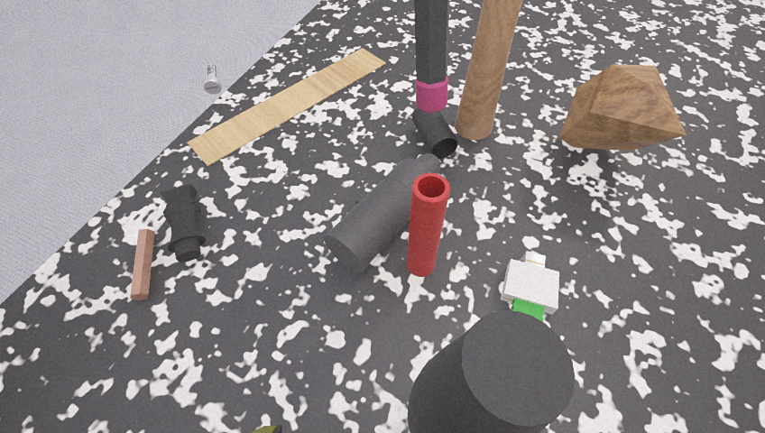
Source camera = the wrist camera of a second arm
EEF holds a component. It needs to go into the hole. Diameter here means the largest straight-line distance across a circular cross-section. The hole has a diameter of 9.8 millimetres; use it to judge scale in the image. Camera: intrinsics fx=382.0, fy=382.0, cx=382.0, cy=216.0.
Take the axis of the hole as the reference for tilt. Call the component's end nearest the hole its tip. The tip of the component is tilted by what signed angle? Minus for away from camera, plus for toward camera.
+7°

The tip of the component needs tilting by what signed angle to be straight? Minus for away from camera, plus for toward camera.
-7°

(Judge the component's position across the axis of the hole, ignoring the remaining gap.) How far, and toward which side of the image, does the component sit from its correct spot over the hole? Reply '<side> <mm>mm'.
left 3.0mm

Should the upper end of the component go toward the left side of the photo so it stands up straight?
No

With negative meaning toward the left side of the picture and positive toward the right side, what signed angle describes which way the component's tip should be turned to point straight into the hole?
-5°

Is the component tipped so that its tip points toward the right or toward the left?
Its tip points toward the right.

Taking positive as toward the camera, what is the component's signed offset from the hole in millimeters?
+2.6 mm

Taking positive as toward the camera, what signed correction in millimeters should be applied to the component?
-2.6 mm
